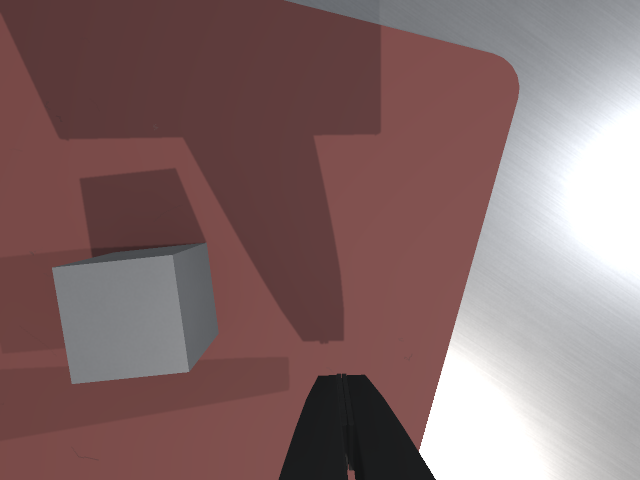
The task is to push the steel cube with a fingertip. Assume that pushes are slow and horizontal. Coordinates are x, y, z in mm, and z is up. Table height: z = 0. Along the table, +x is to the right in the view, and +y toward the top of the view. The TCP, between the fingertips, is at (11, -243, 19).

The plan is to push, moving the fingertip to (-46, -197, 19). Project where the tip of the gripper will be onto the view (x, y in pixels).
(151, 238)

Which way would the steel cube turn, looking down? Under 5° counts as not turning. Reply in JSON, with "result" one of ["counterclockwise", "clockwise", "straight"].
{"result": "counterclockwise"}

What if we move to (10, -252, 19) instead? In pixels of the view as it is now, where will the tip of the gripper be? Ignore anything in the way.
(341, 417)

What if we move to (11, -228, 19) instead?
(341, 343)

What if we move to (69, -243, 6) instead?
(514, 373)
